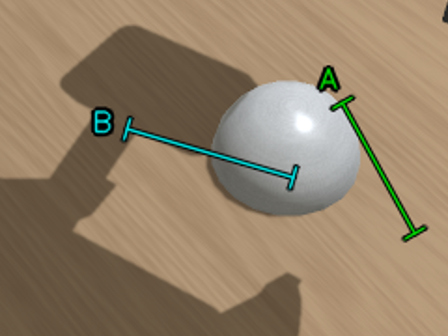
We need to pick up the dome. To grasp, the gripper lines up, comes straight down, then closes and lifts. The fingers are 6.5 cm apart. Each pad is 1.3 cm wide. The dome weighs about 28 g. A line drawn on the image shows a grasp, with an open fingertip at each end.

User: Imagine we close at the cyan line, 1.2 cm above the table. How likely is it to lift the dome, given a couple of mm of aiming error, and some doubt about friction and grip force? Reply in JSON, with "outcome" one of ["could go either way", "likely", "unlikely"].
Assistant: {"outcome": "unlikely"}
